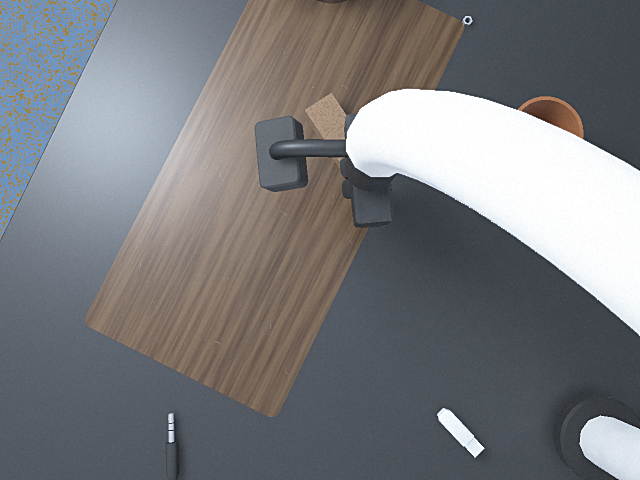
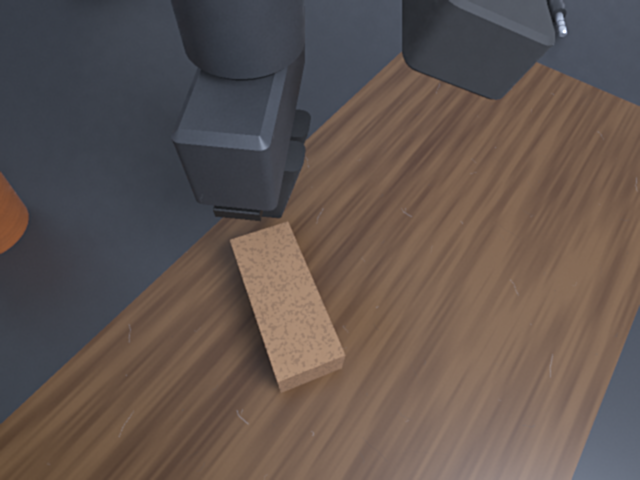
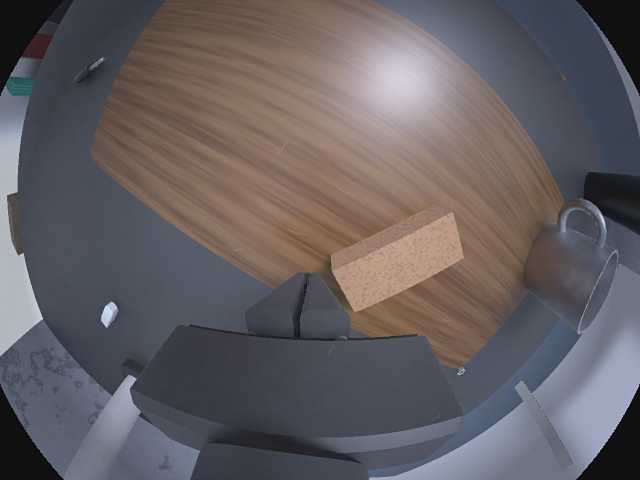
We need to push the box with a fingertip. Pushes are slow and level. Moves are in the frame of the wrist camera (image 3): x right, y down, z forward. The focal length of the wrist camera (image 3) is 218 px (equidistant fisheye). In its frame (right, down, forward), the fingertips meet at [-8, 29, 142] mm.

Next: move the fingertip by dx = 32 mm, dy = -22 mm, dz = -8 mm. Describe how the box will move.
It slides, and turns clockwise by about 20° (seen from above).
